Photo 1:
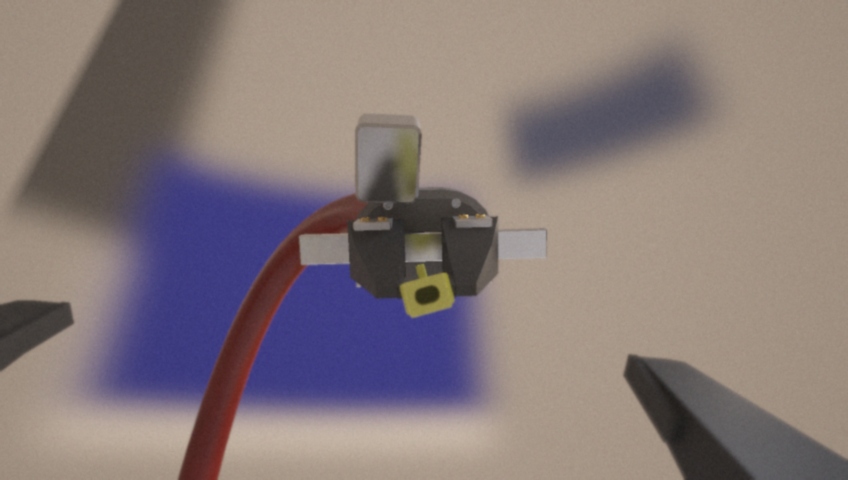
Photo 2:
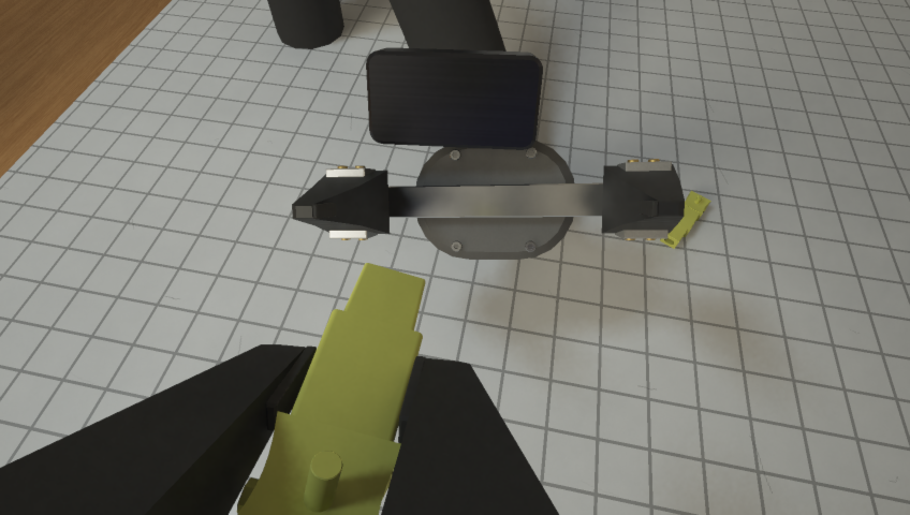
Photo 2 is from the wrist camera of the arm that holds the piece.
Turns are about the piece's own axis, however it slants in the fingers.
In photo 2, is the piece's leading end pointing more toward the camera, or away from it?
Away
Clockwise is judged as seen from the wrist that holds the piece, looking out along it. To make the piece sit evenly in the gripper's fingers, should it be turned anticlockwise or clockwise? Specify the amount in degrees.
Anticlockwise, 14°
